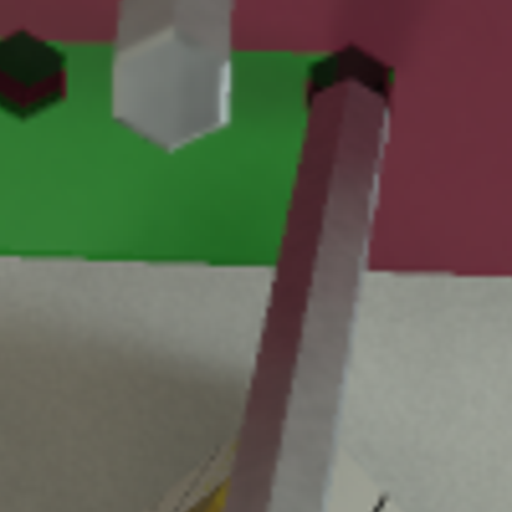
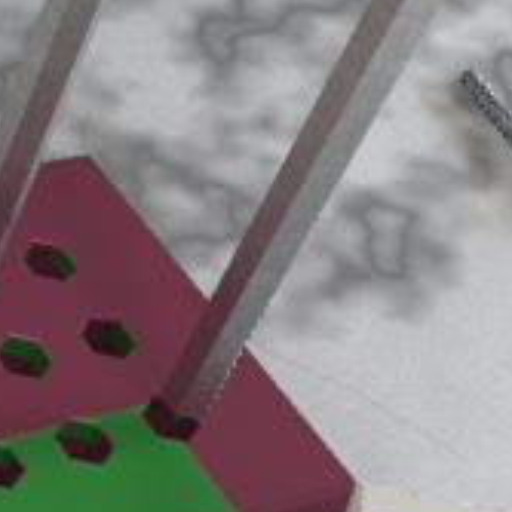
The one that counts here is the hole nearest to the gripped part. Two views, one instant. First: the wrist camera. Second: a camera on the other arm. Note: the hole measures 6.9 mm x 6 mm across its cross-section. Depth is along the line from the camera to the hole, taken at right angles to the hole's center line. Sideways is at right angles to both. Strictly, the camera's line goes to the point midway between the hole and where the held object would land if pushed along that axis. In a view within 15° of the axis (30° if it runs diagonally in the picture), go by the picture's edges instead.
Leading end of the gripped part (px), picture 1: (349, 115)
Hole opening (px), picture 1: (349, 90)
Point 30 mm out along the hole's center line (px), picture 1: (362, 242)
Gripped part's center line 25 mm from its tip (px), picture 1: (320, 271)
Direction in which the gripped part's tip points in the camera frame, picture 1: [0.08, -0.45, 0.89]
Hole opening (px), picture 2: (170, 418)
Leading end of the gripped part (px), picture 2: (185, 399)
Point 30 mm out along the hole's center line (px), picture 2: (273, 223)
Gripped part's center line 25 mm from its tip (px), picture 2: (265, 255)
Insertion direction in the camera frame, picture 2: [-0.25, 0.71, 0.65]
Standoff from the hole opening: 4 mm
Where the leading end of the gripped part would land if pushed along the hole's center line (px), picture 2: (173, 422)
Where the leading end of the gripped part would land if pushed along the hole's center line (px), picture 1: (348, 97)
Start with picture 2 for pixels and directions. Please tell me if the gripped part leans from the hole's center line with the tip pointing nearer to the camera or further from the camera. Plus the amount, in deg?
7.6 degrees further
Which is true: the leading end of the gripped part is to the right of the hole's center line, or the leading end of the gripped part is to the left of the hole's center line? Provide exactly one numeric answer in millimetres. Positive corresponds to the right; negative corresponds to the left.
0
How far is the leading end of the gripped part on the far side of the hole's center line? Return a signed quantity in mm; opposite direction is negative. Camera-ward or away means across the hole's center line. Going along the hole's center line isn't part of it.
0
